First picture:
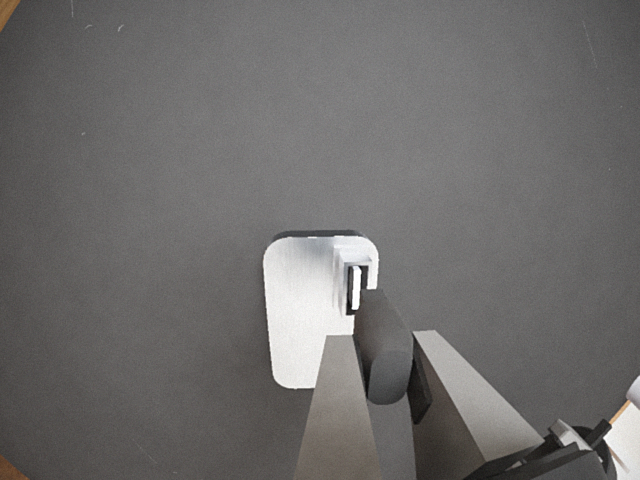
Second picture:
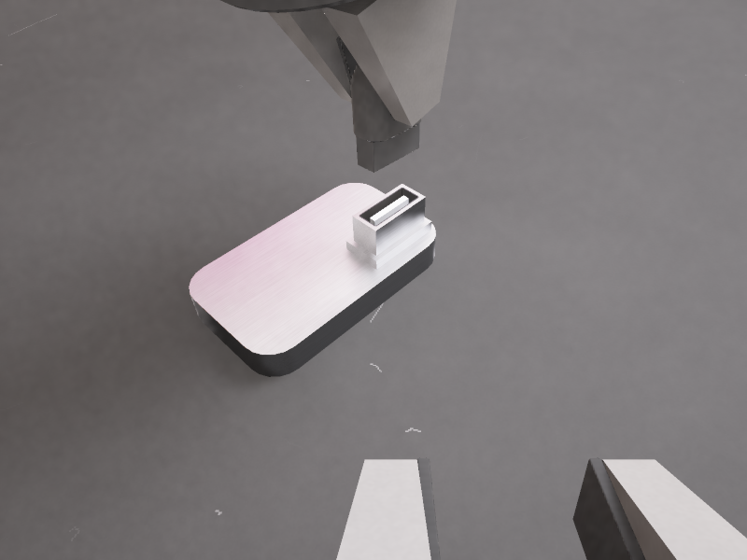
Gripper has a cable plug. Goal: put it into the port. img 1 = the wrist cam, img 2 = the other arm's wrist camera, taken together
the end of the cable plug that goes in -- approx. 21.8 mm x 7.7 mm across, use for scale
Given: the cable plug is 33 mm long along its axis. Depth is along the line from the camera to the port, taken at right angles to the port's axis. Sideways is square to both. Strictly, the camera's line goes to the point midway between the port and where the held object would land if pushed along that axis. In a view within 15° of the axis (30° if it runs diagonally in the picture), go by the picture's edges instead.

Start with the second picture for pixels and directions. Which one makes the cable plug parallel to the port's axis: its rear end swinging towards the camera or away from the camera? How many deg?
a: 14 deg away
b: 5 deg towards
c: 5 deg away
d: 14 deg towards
b

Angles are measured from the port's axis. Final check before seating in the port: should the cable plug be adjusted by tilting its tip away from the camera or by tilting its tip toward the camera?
It should be adjusted by tilting its tip 5° away from the camera.

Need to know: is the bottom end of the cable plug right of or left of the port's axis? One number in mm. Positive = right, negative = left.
-0.1

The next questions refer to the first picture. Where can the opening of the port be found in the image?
[356, 291]

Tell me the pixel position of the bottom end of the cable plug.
[368, 317]

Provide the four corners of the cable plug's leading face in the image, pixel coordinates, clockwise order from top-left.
[359, 288], [382, 288], [376, 343], [355, 344]

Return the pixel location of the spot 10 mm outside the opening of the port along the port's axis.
[362, 302]

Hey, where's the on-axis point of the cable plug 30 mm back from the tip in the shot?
[387, 371]

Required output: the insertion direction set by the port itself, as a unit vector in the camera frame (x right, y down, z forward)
[-0.07, -0.29, 0.95]

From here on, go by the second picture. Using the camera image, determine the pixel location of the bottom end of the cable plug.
[389, 156]

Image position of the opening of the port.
[389, 206]

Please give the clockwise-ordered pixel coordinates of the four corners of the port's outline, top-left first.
[359, 215], [402, 187], [418, 197], [375, 226]

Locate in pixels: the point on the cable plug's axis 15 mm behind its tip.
[388, 113]

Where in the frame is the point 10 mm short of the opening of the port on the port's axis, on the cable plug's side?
[389, 183]

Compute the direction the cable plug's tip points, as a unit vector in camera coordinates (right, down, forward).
[0.04, 0.75, 0.66]

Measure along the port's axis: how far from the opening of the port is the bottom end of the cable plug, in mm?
20.9 mm

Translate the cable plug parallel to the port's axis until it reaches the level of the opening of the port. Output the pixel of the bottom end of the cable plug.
[389, 206]

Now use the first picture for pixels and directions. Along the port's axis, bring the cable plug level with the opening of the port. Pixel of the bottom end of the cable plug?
[356, 291]

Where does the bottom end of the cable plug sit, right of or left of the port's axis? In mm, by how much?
Left, 0.1 mm

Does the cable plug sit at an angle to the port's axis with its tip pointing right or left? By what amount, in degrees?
Right, 3 deg
